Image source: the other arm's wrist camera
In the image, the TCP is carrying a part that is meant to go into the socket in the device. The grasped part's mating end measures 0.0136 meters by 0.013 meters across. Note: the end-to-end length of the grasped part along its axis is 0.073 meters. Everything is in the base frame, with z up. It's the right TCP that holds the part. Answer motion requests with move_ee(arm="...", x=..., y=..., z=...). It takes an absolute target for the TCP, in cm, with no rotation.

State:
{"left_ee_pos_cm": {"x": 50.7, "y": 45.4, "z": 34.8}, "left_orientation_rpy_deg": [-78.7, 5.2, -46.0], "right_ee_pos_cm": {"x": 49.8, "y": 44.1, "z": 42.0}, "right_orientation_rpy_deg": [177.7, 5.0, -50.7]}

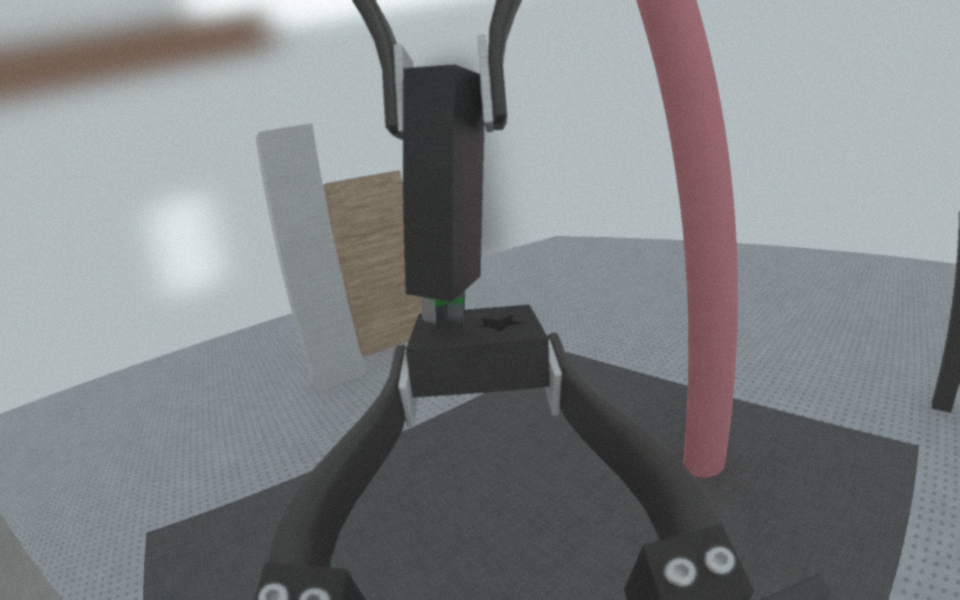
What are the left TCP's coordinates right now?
{"x": 50.7, "y": 45.4, "z": 34.8}
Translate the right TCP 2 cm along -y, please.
move_ee(arm="right", x=49.8, y=42.1, z=42.0)
